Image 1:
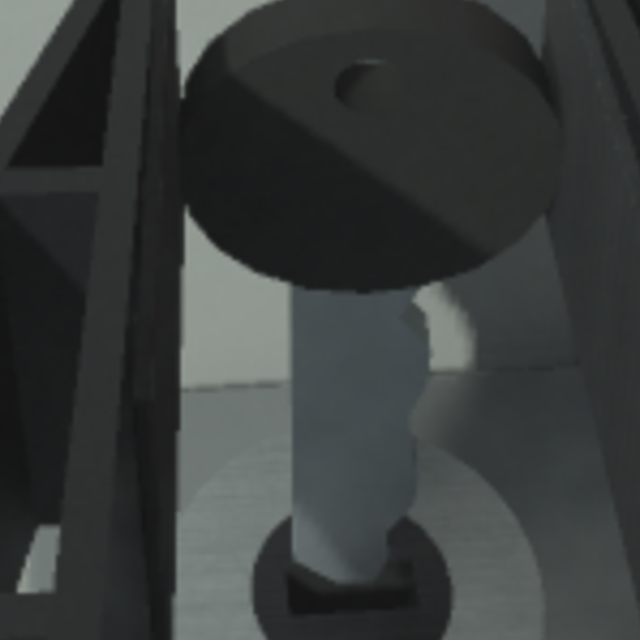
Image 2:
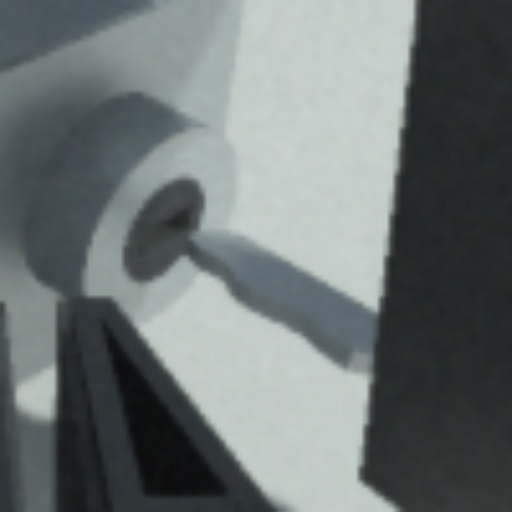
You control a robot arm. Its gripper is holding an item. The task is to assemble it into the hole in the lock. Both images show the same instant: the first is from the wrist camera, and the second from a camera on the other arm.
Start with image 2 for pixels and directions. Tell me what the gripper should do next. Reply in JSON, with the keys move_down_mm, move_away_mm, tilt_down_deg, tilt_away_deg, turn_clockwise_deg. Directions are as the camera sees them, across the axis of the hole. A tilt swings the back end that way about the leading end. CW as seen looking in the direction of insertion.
{"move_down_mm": 0.6, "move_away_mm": 0.5, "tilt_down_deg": 0, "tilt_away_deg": 0, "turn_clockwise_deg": -3}
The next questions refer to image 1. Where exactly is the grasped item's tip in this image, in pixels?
(353, 563)
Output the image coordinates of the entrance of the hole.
(351, 588)
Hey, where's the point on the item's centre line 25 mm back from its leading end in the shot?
(360, 340)
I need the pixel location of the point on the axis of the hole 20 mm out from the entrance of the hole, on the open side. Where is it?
(356, 423)
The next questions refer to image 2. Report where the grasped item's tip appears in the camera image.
(194, 242)
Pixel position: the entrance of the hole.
(164, 230)
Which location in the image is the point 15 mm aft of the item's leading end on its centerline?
(294, 301)
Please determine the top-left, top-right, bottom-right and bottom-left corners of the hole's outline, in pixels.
(139, 232), (191, 204), (188, 228), (136, 256)
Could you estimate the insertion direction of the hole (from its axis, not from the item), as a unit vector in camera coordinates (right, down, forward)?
[-0.64, -0.43, 0.64]
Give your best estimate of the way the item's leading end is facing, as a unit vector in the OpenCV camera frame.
[-0.64, -0.43, 0.64]
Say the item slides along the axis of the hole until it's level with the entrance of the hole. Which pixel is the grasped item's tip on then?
(165, 224)
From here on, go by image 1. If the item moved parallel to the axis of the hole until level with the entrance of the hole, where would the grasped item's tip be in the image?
(352, 599)
